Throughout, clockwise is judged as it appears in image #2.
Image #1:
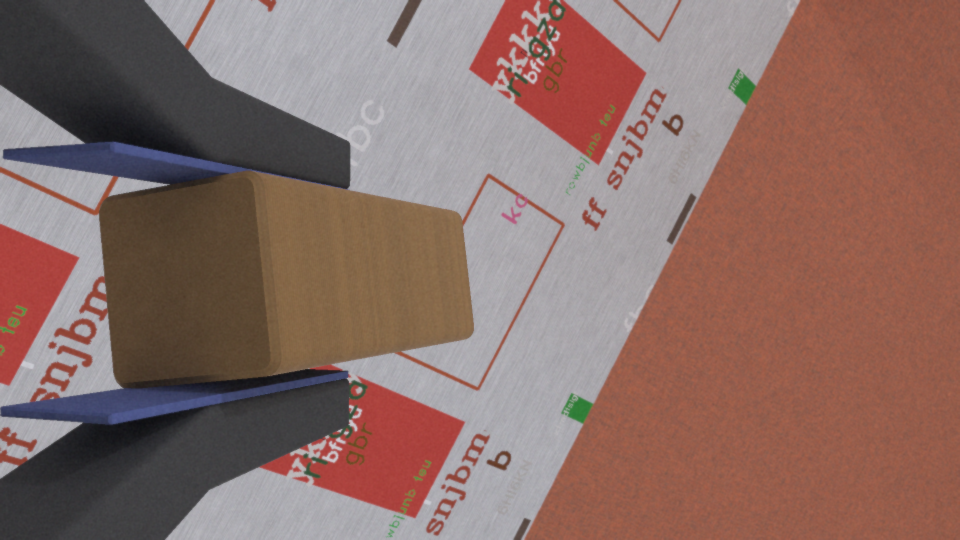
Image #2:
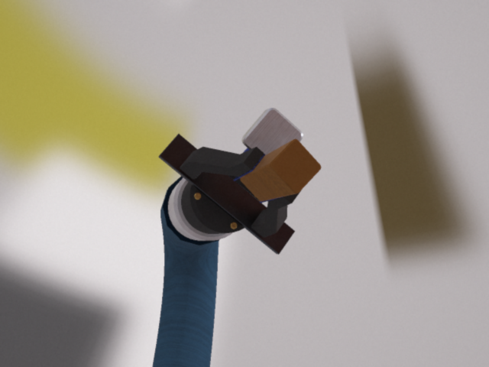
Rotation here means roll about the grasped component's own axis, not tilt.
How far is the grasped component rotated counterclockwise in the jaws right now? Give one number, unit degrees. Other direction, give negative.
-6.8

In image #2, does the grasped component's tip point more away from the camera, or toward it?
Toward

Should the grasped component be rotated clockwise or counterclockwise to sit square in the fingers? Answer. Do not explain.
Counterclockwise
